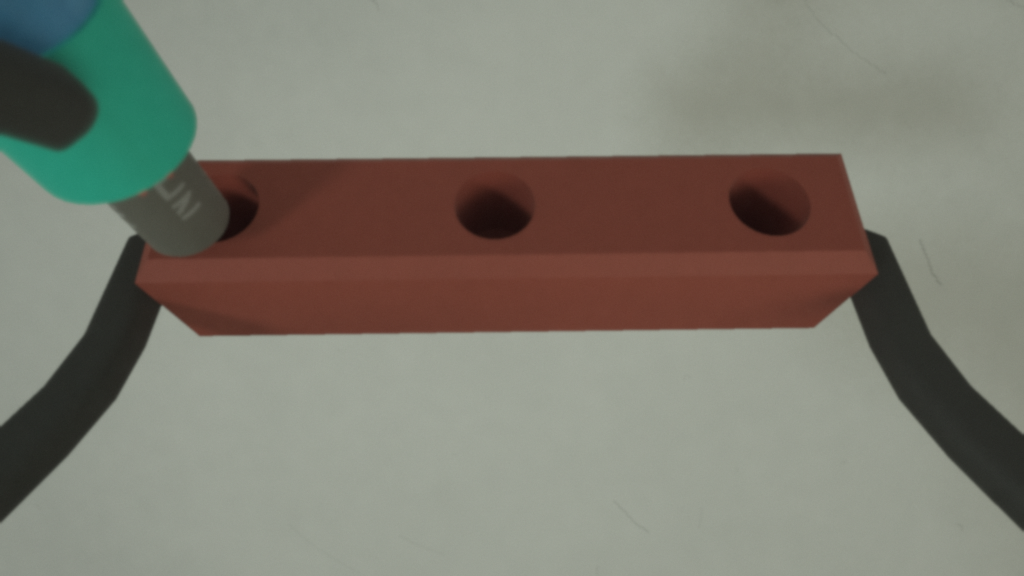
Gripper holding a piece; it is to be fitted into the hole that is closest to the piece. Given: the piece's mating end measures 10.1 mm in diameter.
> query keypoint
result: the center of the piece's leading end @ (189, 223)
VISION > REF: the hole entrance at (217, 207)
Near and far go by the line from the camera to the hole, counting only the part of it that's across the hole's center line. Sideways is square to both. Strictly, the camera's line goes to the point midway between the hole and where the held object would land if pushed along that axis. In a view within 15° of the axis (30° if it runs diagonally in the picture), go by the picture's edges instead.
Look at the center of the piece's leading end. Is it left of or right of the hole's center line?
Left

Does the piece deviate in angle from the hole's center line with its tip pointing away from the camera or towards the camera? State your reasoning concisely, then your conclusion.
Tip at (189, 223)
20 mm back along its center line: (85, 103)
If it were straight, that would be at (91, 110)
The difference has a component of 9.2 px away from the camera
At about 7.81 px/mm, that's 9.2 / 7.81 = 1.2 mm
Its back end leans asin(1.2 / 20) = 3° that way, so its tip points towards the camera
Final answer: Towards

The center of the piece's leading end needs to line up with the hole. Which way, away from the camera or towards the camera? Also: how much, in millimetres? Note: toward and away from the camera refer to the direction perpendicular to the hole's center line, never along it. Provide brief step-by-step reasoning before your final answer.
Tip at (189, 223), hole at (217, 207)
Gap along the axis ≈ 3.9 mm
Pushed straight in, it lands at (203, 239)
Its miss has a component of 18.7 px towards the camera
Scale that way ≈ 6.31 px/mm
Offset = 18.7 / 6.31 = 3.0 mm
Final answer: Away, 3.0 mm
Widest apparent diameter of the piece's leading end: 83 px
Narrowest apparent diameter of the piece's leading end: 59 px
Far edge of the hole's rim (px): (197, 182)
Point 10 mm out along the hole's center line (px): (182, 160)
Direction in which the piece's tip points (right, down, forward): [0.04, 0.47, 0.88]
